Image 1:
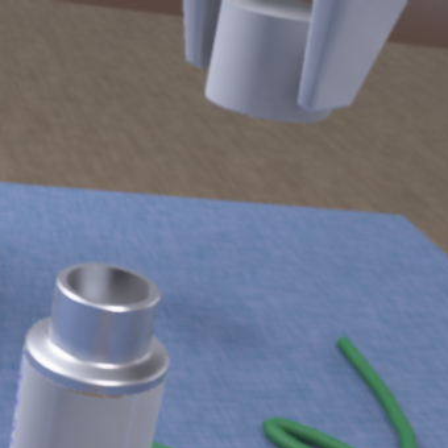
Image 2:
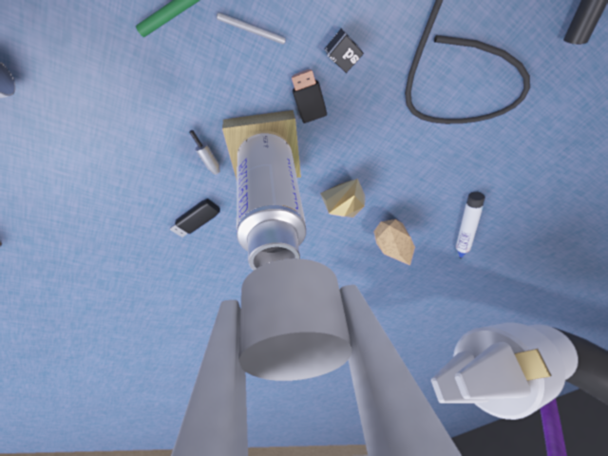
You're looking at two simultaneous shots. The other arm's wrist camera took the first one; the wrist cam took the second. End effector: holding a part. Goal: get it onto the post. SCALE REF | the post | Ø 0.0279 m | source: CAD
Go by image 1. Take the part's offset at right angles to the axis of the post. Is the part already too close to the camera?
No

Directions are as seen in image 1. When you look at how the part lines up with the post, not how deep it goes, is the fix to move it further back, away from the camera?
No

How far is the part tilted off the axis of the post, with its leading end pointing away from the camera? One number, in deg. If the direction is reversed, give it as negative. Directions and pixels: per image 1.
-1

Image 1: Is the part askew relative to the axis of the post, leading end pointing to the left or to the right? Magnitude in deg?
Right, 1 degree
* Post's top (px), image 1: x=108, y=284
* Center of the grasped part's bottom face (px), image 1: x=266, y=104
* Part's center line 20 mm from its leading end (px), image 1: x=282, y=26
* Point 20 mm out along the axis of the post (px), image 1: x=121, y=214
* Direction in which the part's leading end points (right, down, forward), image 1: [-0.13, 0.87, 0.47]
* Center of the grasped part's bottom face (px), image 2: x=290, y=288
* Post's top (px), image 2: x=274, y=260
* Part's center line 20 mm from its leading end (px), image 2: x=294, y=343
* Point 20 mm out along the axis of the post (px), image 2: x=277, y=292
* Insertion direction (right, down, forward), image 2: [-0.13, -0.71, 0.69]
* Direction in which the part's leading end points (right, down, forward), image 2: [-0.10, -0.71, 0.69]
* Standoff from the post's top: 47 mm
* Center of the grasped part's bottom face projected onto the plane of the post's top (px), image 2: x=278, y=199
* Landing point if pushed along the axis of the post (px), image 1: x=228, y=265
